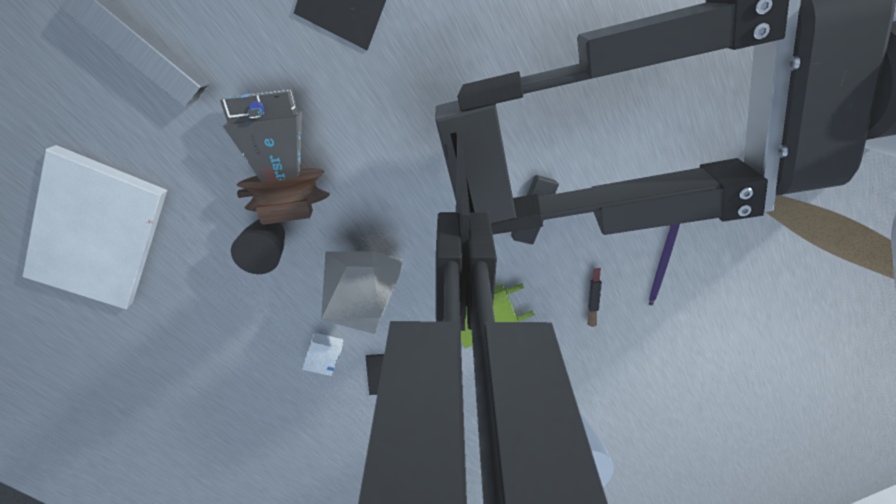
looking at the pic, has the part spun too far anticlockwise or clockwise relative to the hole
clockwise
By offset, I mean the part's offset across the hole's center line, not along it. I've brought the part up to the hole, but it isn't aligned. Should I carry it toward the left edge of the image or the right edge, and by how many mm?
The right edge, 2.5 mm
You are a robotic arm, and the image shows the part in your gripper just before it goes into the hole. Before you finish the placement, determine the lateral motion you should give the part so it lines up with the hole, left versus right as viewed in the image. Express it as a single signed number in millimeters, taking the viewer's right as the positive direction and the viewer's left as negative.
+2.5 mm
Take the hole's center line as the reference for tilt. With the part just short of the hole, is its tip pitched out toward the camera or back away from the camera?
Out toward the camera
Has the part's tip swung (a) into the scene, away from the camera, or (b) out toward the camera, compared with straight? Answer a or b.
b
